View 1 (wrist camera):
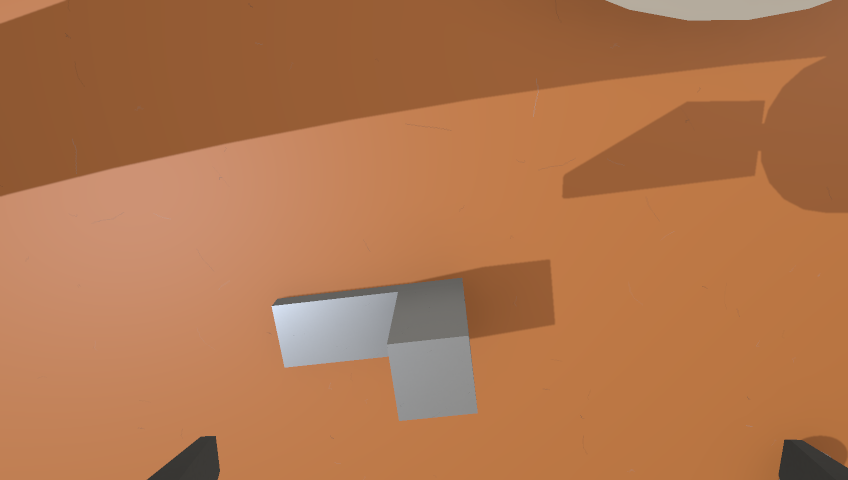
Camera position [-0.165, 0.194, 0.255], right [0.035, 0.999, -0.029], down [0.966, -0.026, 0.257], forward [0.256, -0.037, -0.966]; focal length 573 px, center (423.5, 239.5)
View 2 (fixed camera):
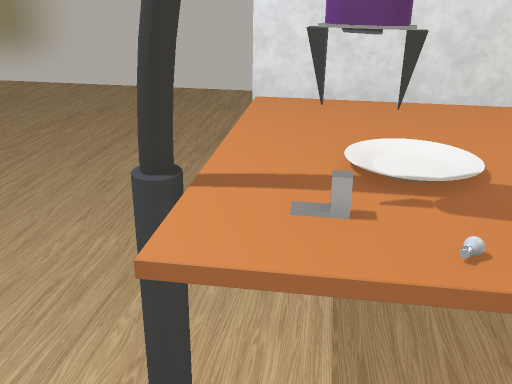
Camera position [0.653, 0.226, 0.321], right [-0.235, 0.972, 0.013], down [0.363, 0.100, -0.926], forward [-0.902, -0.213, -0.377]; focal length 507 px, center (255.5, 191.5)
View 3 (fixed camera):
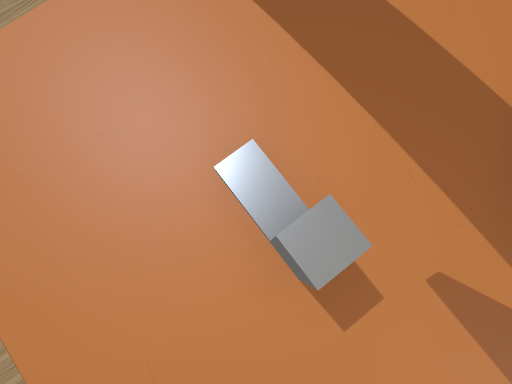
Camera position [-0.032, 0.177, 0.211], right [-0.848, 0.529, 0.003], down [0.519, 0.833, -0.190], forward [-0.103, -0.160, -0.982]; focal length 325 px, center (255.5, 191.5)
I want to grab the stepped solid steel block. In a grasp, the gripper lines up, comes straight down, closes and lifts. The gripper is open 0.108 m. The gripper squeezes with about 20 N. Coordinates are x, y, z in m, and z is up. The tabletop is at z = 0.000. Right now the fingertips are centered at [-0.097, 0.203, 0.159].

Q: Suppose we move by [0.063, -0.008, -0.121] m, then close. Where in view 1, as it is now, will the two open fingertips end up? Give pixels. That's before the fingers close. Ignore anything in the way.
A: [325, 407] and [579, 408]

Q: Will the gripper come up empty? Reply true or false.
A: true

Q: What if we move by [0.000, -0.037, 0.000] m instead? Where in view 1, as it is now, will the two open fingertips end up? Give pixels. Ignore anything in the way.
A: [31, 456] and [582, 459]
